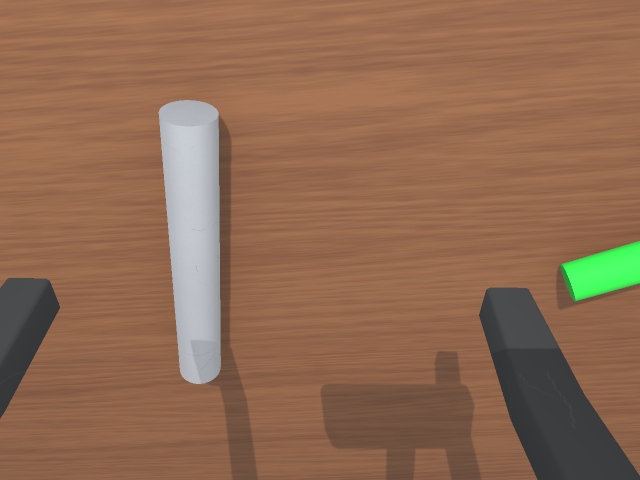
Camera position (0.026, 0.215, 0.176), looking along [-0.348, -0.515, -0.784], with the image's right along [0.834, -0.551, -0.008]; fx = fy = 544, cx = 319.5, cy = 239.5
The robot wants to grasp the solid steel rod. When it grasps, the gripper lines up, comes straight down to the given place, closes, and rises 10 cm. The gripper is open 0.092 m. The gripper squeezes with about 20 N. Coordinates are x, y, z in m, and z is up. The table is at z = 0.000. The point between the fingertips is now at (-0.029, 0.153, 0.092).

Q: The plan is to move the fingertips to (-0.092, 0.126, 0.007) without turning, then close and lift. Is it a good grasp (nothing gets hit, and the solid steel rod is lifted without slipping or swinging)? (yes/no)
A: yes

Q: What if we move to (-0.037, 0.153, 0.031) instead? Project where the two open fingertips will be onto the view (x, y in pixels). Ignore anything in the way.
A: (114, 163) and (413, 169)

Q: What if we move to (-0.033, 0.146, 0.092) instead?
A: (65, 318) and (476, 326)

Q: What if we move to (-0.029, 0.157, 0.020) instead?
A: (133, 126) and (425, 132)
